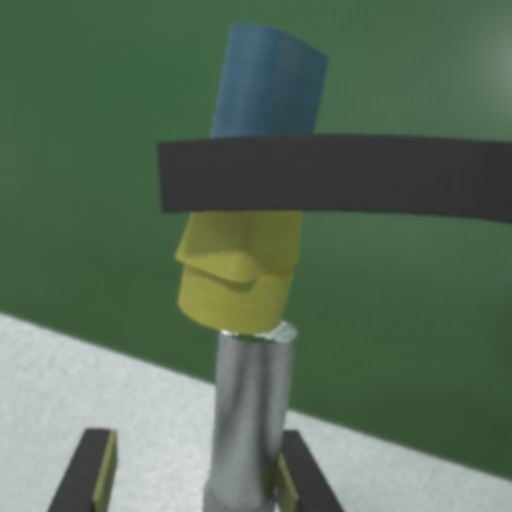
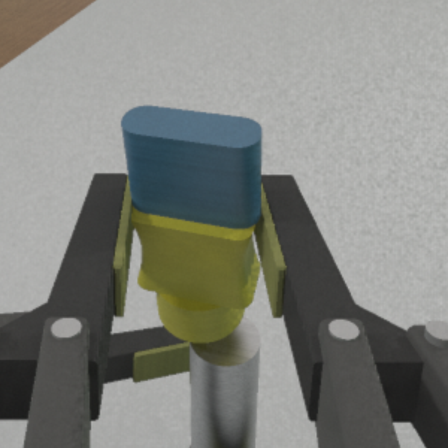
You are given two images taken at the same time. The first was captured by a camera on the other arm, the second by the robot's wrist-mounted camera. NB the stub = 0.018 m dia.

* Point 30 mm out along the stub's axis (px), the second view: (226, 241)
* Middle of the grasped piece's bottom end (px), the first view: (229, 310)
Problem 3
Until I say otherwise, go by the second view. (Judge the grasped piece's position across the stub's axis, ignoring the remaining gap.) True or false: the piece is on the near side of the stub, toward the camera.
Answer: False
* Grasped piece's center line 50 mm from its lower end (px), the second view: (191, 154)
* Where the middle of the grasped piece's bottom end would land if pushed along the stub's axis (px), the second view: (201, 320)
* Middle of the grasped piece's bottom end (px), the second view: (201, 304)
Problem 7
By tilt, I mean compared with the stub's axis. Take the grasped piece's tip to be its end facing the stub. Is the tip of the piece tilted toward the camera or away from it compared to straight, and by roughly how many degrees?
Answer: Away from the camera, 8.8°
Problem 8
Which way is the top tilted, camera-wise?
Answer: Toward the camera.
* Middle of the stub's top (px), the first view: (258, 328)
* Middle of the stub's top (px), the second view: (224, 337)
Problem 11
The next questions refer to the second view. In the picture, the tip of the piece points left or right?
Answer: right
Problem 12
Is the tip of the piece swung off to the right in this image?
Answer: Yes.
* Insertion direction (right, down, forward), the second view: [0.02, 0.91, 0.42]
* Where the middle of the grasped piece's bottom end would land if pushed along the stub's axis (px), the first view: (228, 333)
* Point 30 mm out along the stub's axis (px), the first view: (268, 198)
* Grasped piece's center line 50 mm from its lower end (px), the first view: (277, 79)
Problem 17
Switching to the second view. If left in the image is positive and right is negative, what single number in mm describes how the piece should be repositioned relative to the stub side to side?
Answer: -6.1 mm
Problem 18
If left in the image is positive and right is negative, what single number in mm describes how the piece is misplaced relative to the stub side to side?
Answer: +6.1 mm
